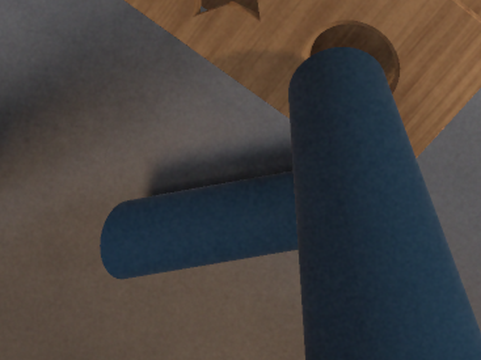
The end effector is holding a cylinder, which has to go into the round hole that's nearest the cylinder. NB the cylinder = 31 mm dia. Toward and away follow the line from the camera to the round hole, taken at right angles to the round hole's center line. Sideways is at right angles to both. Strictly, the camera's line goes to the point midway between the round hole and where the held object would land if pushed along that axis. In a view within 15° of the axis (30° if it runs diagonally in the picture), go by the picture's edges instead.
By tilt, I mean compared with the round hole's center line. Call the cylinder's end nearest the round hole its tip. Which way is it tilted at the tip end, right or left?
left
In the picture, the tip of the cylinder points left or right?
left
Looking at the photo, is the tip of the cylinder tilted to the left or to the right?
To the left.
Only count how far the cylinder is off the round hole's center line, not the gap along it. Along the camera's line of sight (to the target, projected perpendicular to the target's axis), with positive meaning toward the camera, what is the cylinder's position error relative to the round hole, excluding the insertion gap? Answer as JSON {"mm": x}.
{"mm": -1.0}
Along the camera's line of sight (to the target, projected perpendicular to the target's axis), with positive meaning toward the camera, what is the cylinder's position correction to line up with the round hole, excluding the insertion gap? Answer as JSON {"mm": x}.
{"mm": 1.0}
